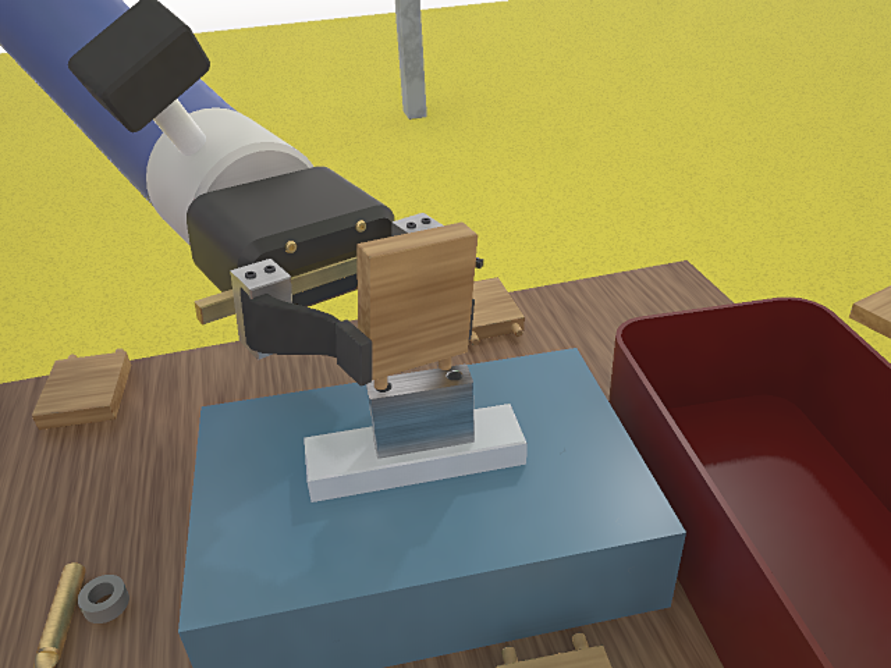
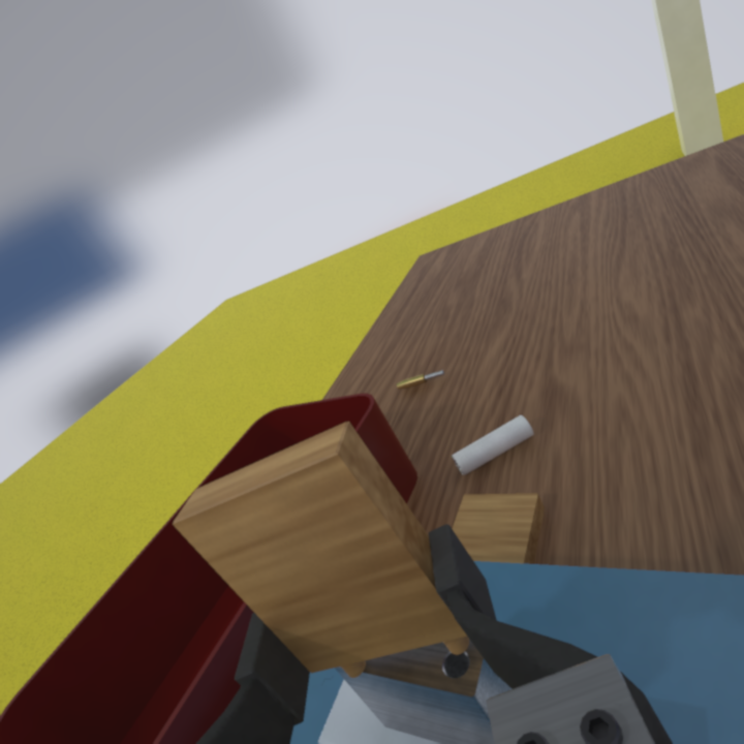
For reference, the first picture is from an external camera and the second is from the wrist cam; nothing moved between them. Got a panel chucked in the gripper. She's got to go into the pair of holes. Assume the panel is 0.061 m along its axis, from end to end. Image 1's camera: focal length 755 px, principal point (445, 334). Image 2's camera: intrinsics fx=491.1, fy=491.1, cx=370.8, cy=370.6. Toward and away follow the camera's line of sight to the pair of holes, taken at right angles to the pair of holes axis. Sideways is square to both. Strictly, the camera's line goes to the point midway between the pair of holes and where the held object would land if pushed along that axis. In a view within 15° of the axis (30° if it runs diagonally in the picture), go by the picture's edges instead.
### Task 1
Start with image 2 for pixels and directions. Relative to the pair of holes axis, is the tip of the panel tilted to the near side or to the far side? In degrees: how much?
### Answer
5° to the near side

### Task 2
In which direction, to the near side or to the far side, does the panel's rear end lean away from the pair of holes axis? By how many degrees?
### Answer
5° to the far side

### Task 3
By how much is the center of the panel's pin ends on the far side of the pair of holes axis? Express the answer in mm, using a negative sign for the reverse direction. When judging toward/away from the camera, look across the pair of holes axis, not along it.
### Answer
-2.6

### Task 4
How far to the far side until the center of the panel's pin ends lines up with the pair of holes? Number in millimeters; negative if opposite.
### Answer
2.6

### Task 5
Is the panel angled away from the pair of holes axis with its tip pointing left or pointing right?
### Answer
right

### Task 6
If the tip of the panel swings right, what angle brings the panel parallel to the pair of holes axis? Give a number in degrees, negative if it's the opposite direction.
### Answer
-2

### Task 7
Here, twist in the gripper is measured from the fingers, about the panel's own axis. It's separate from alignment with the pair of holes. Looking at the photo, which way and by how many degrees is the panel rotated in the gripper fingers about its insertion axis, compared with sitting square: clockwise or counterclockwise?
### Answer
clockwise, 9°

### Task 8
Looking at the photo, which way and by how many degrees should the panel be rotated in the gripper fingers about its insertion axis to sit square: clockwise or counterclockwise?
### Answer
counterclockwise, 9°

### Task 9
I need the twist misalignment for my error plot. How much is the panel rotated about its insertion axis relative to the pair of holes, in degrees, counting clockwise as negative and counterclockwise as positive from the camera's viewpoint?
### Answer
18°

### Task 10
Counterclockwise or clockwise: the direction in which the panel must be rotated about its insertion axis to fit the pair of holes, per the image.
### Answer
clockwise
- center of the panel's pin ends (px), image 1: (413, 376)
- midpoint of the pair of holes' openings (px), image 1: (419, 381)
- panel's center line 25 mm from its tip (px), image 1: (415, 324)
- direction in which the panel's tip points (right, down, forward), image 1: [-0.06, 0.81, 0.58]
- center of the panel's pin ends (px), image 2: (406, 657)
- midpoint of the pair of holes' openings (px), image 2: (404, 653)
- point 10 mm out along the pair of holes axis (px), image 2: (386, 630)
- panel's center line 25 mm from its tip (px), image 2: (352, 590)
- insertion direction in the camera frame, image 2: [0.45, 0.80, 0.40]
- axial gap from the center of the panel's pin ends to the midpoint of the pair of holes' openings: 1.5 mm
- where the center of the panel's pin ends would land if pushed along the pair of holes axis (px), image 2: (409, 660)
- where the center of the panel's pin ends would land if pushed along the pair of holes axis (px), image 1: (413, 379)

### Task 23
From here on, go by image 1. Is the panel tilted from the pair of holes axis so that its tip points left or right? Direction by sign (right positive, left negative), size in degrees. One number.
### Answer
-6

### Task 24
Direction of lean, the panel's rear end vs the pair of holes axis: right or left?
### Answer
right
